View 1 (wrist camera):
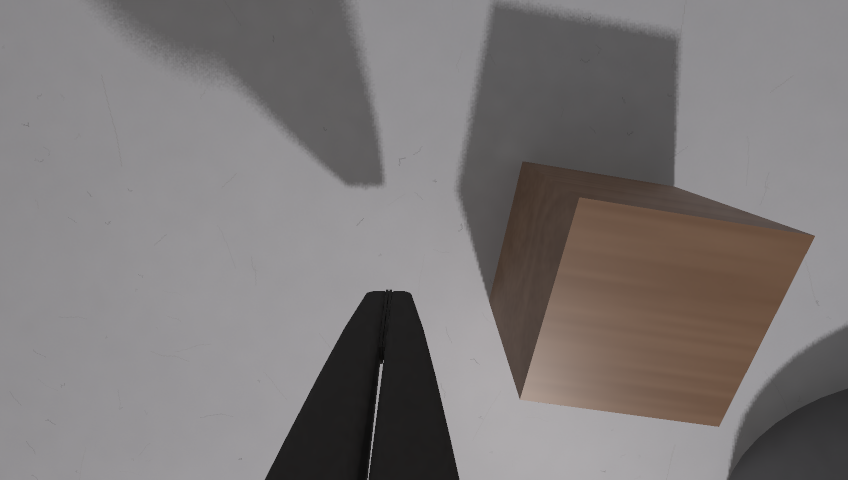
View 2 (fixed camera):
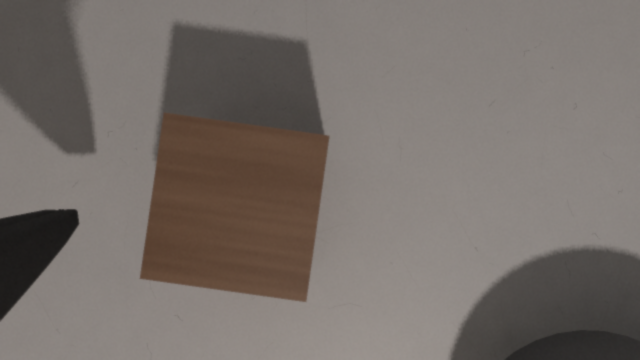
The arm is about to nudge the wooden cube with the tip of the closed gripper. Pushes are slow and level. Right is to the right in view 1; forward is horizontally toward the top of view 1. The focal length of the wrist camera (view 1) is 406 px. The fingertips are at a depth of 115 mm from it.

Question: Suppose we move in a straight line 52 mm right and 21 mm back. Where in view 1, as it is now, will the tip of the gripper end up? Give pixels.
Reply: (566, 359)

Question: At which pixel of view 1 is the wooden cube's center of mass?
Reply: (608, 277)

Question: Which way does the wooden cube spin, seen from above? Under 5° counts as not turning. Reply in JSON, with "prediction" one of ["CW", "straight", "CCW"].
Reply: {"prediction": "CCW"}

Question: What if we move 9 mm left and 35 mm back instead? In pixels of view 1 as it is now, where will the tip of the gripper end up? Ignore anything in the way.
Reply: (363, 398)

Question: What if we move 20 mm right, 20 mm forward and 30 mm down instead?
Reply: (454, 201)

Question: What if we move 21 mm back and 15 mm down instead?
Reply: (394, 332)

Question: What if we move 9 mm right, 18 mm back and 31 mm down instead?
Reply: (422, 302)

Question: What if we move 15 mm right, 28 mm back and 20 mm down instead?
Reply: (439, 343)

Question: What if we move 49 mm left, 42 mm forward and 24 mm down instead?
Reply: (231, 137)

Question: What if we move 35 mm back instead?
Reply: (392, 398)
